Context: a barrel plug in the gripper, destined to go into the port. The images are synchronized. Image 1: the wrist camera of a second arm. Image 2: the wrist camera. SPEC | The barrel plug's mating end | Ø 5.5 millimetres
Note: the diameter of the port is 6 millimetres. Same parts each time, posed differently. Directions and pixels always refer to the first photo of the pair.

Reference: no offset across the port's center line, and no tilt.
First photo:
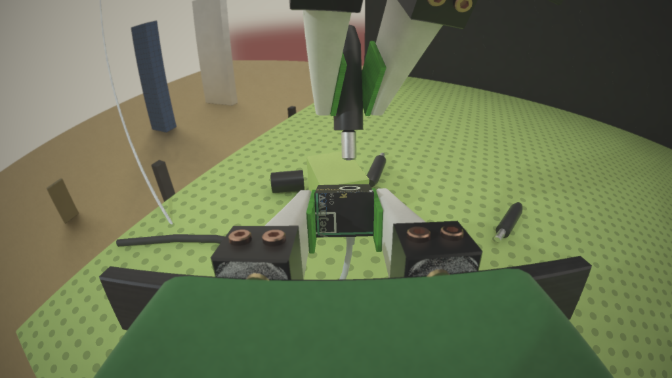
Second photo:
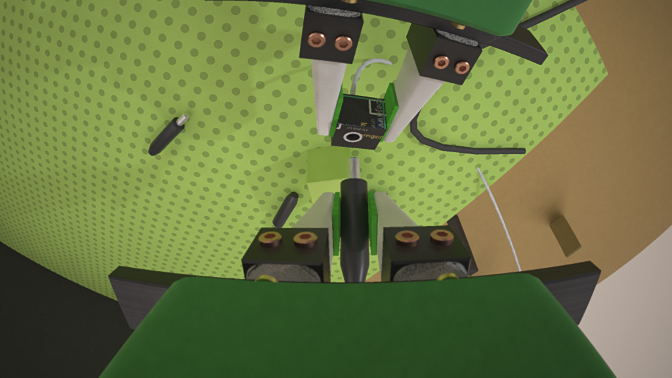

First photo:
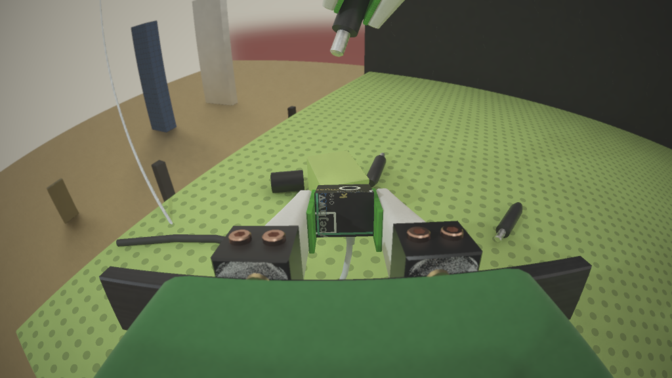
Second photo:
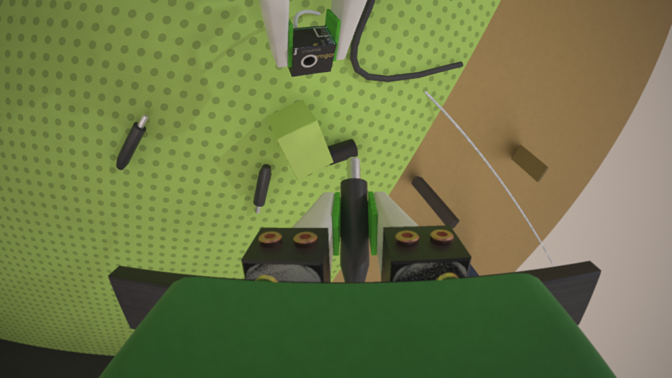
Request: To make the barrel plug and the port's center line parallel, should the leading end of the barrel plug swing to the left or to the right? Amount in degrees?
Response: Right, 20°
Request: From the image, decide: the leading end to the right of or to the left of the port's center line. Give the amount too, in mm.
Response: Left, 4.0 mm
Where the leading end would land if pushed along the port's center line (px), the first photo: [339, 184]
